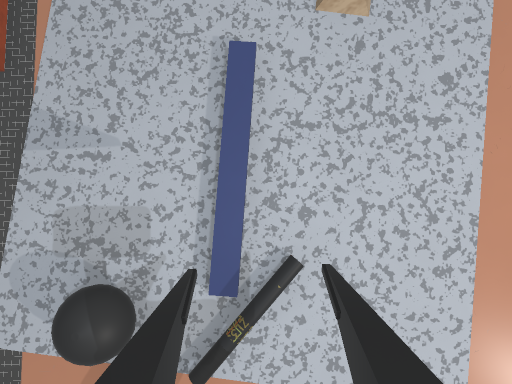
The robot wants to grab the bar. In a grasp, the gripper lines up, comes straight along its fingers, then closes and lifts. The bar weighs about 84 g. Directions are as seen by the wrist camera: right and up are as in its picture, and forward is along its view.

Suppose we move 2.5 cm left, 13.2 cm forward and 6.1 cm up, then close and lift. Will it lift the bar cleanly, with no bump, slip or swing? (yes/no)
yes

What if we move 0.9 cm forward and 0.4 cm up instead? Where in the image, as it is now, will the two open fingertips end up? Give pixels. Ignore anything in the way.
[200, 260] and [318, 256]

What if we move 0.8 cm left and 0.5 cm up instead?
[182, 261] and [306, 257]

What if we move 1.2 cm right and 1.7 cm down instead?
[219, 303] and [344, 298]

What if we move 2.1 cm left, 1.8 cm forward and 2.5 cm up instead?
[167, 222] and [279, 218]

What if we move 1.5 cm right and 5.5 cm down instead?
[225, 373] and [349, 369]

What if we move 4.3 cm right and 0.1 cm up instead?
[277, 269] and [401, 264]

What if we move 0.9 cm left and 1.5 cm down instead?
[180, 300] and [305, 295]

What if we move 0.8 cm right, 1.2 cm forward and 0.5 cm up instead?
[215, 258] and [332, 254]
